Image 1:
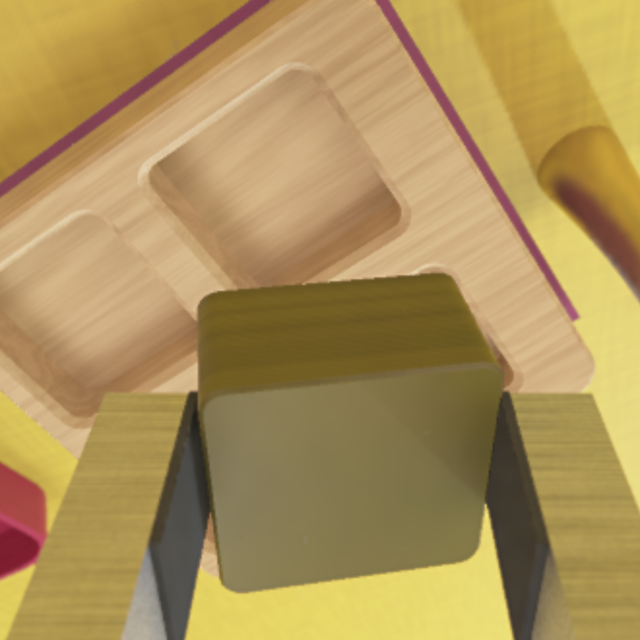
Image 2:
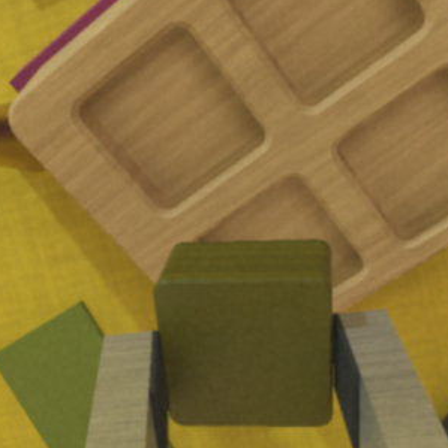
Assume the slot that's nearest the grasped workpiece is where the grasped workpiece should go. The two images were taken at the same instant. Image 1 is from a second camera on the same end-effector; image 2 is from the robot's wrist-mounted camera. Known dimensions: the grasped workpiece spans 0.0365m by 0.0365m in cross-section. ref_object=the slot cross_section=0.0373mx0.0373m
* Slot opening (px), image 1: [278, 199]
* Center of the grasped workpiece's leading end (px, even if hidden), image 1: [330, 382]
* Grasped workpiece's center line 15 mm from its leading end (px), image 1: [346, 454]
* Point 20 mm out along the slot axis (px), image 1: [277, 244]
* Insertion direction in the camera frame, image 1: [-0.08, -0.48, 0.87]
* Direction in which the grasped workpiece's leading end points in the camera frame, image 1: [-0.17, -0.54, 0.82]
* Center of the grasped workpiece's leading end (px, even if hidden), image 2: [254, 311]
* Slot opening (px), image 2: [280, 258]
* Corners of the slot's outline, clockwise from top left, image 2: [190, 247], [296, 173], [368, 269], [266, 333]
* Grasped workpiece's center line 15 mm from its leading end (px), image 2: [248, 343]
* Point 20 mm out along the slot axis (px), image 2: [283, 292]
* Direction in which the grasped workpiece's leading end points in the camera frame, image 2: [0.09, -0.49, 0.87]
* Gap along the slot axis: 46 mm
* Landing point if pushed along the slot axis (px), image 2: [253, 227]
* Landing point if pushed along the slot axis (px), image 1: [317, 248]
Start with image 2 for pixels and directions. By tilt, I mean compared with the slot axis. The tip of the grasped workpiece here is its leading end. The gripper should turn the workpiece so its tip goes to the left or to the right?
So the tip goes to the left.
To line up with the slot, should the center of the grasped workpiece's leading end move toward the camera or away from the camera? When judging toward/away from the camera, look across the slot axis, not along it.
Away
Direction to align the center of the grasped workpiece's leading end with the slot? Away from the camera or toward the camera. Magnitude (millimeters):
Away, 11 mm
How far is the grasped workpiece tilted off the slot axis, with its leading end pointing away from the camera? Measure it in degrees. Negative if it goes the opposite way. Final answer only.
4
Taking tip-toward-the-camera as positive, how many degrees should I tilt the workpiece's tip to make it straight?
4 degrees
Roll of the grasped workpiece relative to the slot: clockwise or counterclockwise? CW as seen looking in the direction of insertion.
Clockwise
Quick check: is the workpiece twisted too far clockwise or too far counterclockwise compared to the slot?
clockwise
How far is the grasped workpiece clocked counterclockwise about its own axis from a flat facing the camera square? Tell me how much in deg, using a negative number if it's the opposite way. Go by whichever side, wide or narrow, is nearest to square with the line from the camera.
13
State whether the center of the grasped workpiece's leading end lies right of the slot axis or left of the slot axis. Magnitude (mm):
Left, 7 mm
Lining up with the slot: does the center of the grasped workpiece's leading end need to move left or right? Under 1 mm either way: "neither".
Right
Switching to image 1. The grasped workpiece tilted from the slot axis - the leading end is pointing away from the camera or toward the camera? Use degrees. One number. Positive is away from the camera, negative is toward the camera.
-5
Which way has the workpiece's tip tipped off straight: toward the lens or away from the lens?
Toward the lens, by 5°.
